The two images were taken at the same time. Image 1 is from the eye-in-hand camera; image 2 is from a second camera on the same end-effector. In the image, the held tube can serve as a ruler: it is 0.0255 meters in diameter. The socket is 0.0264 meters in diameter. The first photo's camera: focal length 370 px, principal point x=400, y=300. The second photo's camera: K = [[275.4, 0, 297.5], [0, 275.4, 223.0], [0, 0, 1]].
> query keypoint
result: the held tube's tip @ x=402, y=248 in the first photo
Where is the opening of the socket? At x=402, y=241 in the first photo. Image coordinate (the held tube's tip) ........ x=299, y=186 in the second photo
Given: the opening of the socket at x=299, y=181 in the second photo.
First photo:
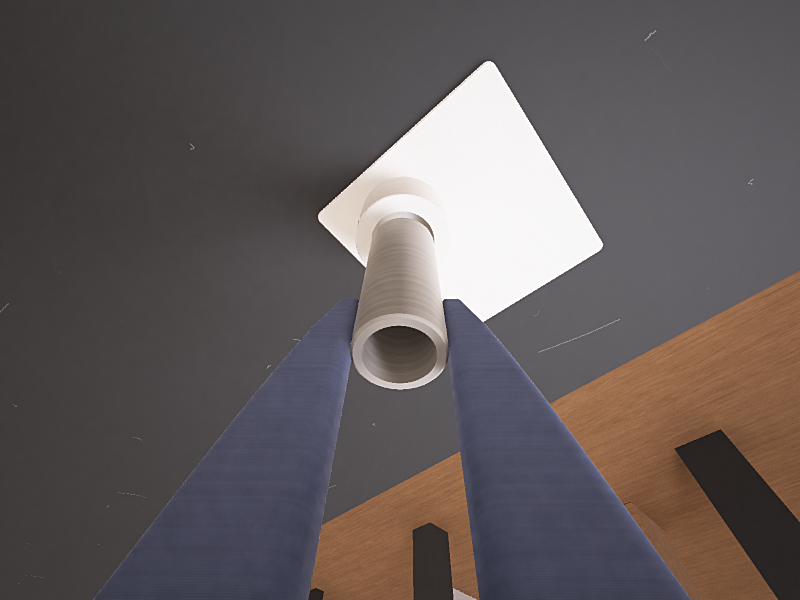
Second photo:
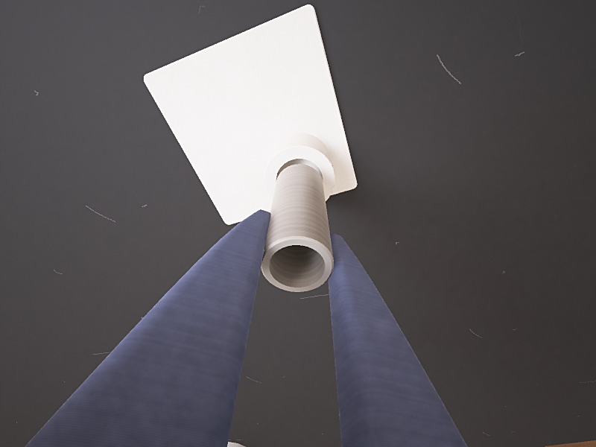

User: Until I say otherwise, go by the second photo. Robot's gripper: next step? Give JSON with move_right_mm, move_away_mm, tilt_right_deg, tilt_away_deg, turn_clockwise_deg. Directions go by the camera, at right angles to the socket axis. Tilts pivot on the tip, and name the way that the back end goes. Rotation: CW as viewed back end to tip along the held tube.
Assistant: {"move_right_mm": -0.1, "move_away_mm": -0.2, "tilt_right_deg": 0, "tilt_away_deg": 0, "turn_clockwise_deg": 0}
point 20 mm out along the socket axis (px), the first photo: x=402, y=264
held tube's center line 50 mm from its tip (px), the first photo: x=400, y=321
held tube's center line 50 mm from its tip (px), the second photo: x=297, y=241
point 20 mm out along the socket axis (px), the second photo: x=298, y=197
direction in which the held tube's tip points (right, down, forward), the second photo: [0.02, -0.54, 0.84]
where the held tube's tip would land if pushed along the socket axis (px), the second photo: x=299, y=181
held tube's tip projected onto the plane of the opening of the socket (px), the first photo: x=402, y=241
